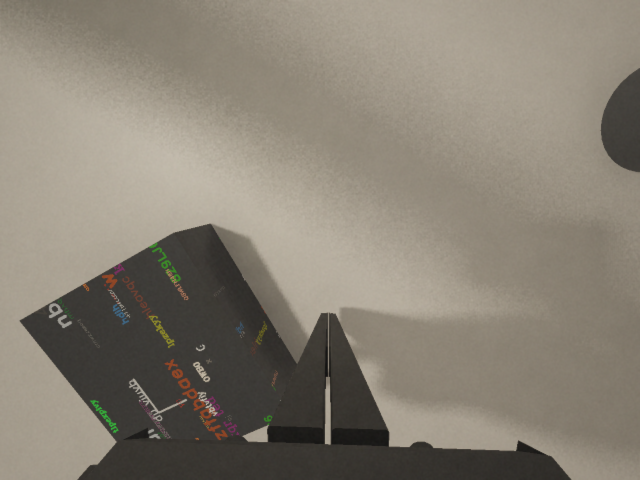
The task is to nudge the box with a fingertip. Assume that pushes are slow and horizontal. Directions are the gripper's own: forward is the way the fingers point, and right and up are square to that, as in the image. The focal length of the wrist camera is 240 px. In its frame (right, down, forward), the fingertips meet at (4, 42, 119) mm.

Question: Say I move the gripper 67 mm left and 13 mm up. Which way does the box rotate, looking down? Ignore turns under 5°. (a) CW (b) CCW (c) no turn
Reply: b
